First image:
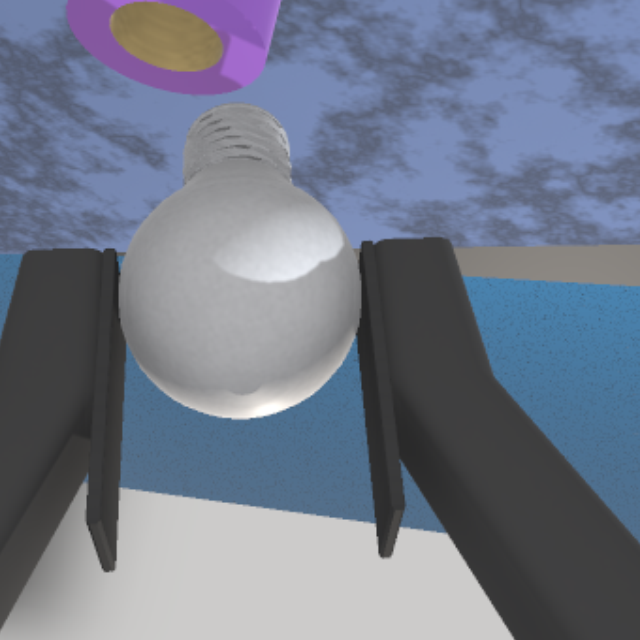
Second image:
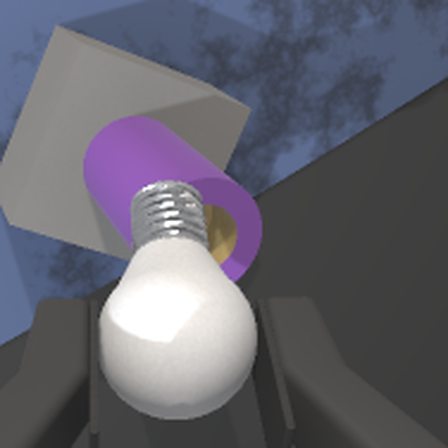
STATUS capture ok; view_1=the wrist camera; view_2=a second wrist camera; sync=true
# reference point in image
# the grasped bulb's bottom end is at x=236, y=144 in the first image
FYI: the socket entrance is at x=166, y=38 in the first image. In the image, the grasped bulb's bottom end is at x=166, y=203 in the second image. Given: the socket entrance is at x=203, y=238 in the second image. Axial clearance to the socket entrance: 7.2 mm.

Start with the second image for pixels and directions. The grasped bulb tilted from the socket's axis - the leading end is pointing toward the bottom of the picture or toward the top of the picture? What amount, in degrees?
up, 28.3 degrees
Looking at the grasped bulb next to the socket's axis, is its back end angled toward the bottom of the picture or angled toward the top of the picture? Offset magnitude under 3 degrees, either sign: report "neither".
down
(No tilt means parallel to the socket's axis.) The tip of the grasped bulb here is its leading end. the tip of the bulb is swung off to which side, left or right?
right
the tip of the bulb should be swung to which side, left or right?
left
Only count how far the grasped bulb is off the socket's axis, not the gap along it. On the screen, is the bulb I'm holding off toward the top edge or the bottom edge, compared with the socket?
top
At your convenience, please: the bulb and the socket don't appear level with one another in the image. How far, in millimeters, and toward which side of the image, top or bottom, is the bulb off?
Toward the top, 10.9 mm
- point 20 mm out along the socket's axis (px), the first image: x=124, y=175
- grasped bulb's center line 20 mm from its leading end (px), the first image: x=239, y=237
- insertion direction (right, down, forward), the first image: [0.19, -0.88, 0.44]
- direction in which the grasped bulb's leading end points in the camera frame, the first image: [-0.07, -0.59, 0.81]
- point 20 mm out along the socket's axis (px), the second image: x=242, y=278
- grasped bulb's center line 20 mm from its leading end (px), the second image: x=173, y=290
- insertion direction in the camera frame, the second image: [-0.21, -0.31, 0.93]
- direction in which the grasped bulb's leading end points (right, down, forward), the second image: [0.02, -0.73, 0.69]
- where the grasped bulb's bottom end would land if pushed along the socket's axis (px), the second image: x=155, y=191
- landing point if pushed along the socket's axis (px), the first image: x=248, y=99
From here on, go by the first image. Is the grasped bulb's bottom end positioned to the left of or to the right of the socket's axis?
right
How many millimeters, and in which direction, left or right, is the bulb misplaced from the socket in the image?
12.3 mm, right
